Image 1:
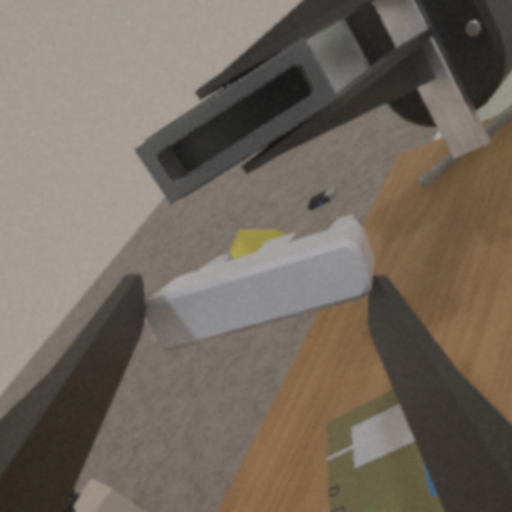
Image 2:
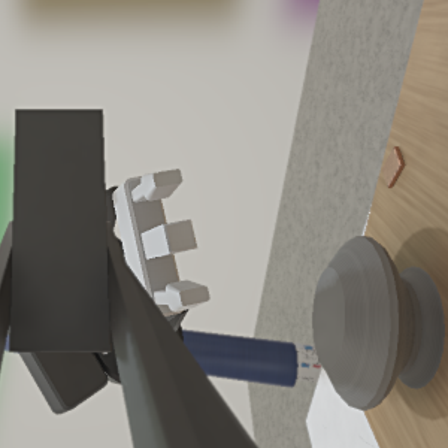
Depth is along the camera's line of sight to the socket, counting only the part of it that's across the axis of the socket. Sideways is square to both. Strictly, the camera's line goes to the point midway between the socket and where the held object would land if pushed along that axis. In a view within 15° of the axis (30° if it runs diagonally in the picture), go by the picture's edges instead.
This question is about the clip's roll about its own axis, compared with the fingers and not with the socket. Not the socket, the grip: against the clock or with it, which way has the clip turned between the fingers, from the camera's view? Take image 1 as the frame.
against
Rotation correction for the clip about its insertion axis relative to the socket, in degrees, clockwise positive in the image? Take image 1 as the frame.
-12
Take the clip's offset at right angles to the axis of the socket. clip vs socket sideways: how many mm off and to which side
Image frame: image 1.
12 mm, right
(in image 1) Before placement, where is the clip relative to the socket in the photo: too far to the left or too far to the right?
It's too far to the right.
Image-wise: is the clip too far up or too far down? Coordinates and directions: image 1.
Too far down
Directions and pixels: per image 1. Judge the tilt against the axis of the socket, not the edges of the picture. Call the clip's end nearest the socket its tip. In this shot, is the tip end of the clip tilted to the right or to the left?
It's tilted to the right.
